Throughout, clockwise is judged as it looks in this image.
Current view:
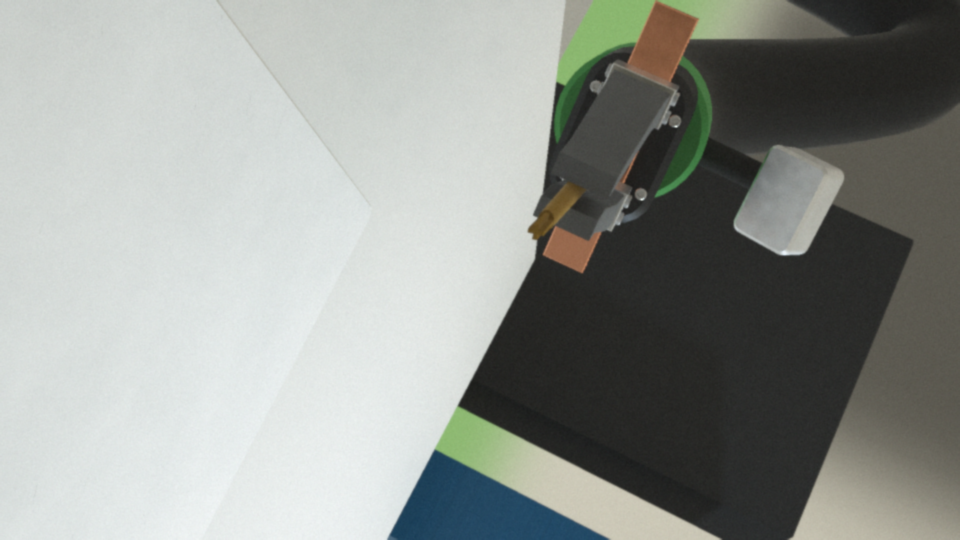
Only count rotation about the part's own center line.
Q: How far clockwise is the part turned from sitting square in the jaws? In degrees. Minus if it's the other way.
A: -12.9
